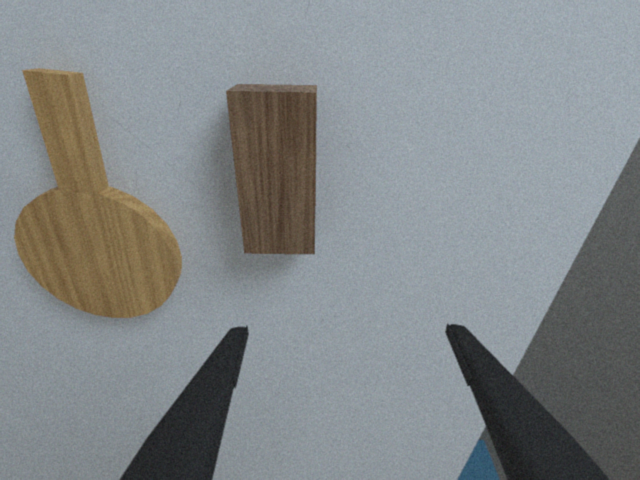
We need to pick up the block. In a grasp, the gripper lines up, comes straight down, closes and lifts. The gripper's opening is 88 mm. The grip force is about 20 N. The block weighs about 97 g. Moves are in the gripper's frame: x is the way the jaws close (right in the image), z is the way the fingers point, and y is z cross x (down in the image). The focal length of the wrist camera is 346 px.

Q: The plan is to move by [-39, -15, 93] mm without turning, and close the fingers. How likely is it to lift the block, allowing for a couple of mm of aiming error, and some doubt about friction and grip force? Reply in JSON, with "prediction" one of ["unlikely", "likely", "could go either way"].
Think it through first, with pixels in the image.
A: Open fingertips: [212, 210] and [346, 208]
Their height above the table: 28 mm
Way in: clear.
The fingers overlap it by 3 mm from their tips.
Width at the pads: 48 mm
Once gripped, the pads press on it head-on.
Weight: about 97 g
Center of mass: [278, 174], 19 mm horizontally from the middle of where it's gripped
The pads can hold that.
Answer: {"prediction": "likely"}

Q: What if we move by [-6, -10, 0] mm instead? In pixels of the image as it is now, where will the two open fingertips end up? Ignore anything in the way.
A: [232, 312] and [437, 310]

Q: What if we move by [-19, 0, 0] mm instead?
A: [205, 330] and [402, 328]
